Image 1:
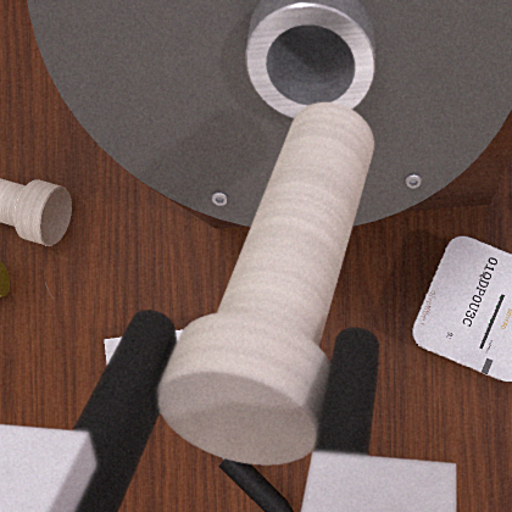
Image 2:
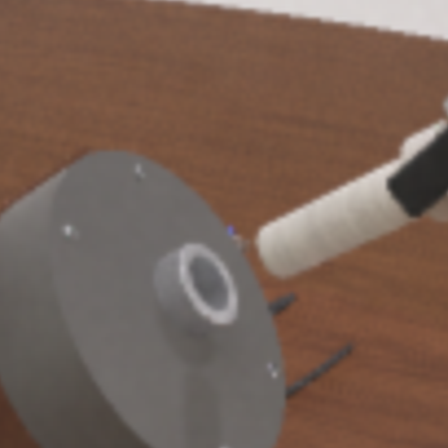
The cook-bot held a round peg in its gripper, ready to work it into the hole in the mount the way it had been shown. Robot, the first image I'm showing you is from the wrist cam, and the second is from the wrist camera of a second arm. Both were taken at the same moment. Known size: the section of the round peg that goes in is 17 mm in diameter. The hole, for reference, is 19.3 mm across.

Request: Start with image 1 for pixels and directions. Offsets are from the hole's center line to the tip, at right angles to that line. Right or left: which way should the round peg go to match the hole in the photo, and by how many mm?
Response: Left, 5 mm

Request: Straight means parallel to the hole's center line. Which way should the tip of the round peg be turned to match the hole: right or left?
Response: Left

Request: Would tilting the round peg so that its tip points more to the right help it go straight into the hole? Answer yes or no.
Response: no

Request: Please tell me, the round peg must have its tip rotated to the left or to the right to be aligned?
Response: To the left.

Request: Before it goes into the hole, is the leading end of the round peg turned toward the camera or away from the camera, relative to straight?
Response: toward

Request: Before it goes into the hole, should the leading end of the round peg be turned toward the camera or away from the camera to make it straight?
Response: away

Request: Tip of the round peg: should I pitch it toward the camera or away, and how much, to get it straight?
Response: Away, 2°

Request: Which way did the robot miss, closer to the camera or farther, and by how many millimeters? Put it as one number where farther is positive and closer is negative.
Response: +2 mm

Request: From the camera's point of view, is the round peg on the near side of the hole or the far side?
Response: The far side.

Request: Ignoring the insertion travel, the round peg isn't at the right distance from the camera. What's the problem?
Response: It's too far from the camera.
